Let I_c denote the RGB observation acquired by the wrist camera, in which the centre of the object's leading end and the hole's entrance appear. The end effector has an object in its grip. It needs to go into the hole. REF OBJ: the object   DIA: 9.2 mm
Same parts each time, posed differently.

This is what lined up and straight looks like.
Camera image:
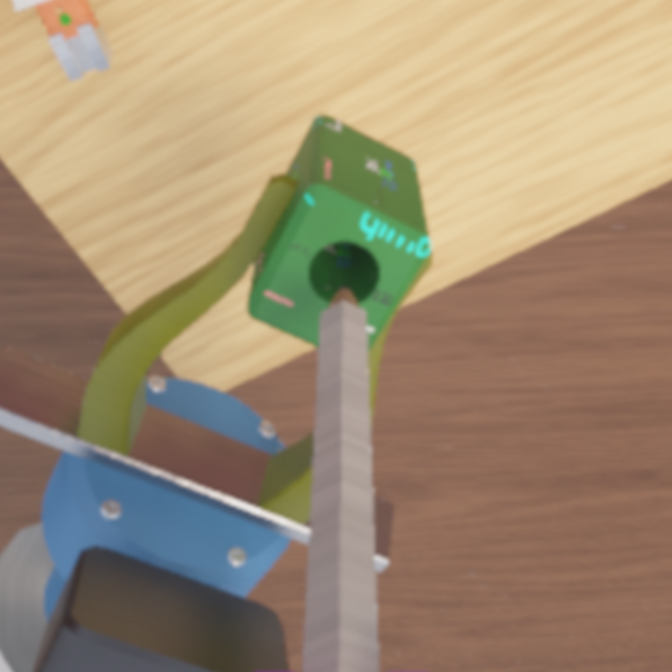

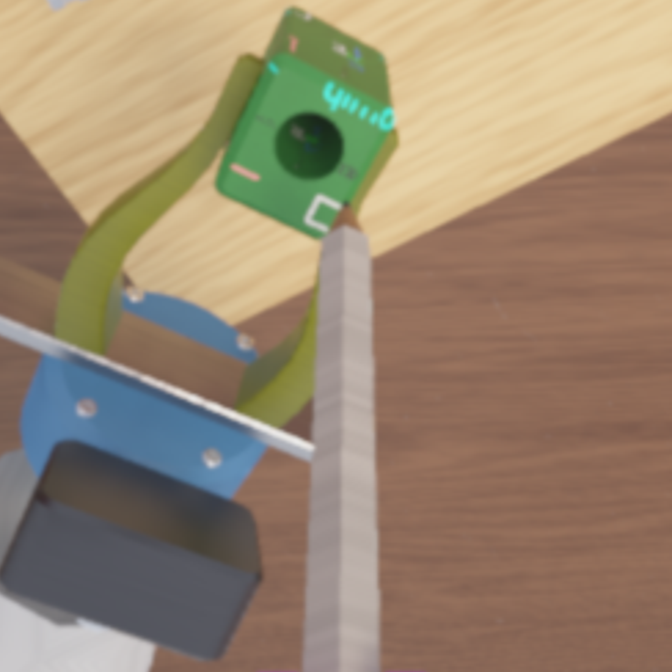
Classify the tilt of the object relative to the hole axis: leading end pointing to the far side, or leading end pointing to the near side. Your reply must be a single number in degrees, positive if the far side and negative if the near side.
-10
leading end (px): (346, 202)
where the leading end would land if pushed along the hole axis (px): (346, 159)

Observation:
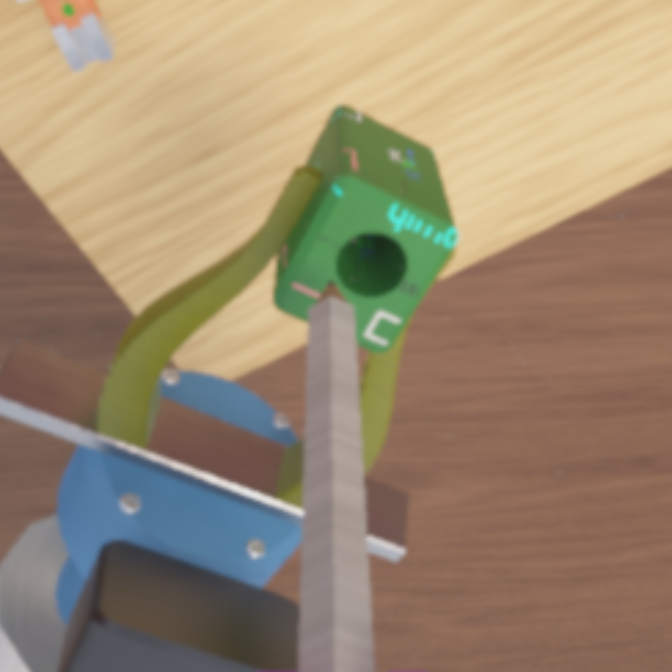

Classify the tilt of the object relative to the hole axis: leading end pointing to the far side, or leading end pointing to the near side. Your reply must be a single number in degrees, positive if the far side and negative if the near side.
0
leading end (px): (331, 282)
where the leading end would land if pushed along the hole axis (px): (331, 267)

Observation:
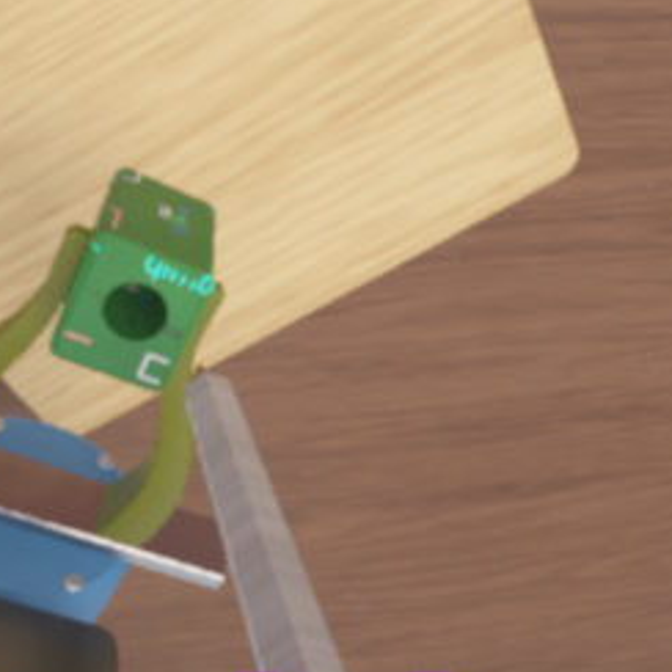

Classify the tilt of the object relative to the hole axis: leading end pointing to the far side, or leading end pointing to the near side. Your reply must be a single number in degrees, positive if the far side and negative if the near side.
8
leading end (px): (198, 366)
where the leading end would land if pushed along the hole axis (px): (202, 307)

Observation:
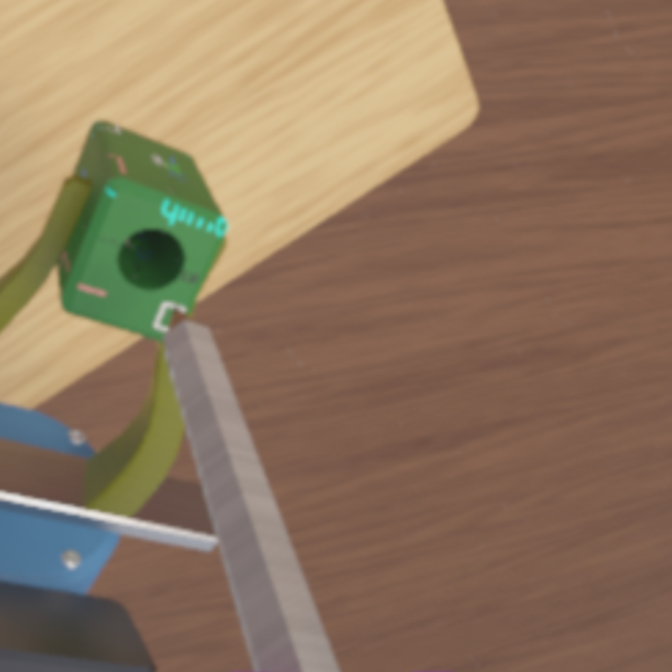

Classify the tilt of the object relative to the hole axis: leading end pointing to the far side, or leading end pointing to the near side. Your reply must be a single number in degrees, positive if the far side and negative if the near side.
0
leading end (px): (175, 308)
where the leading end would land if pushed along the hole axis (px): (157, 254)

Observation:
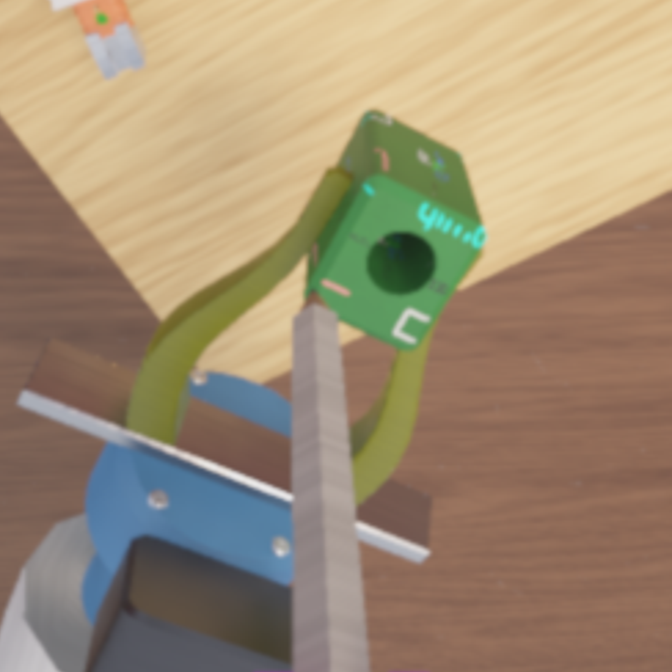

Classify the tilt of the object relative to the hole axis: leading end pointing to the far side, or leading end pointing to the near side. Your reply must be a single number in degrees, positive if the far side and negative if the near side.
0
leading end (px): (313, 290)
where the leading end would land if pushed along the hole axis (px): (315, 268)
